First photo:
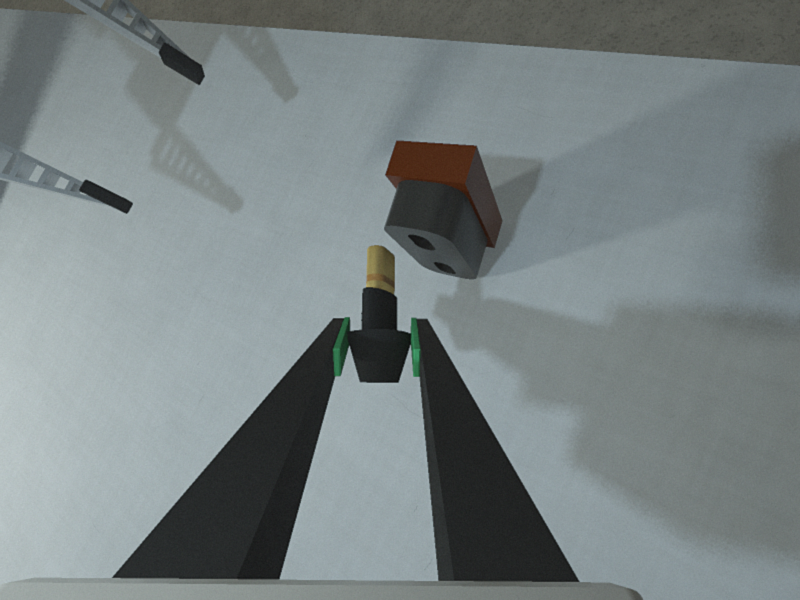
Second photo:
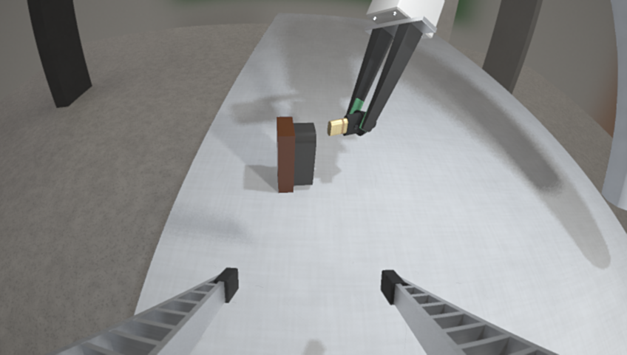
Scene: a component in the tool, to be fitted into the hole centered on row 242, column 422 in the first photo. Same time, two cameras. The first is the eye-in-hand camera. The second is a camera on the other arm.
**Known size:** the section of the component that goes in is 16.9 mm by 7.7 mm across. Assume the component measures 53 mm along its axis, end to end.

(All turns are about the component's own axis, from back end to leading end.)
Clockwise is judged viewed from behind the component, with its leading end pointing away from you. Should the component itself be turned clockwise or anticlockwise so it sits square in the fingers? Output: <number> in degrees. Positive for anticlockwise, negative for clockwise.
-22.2
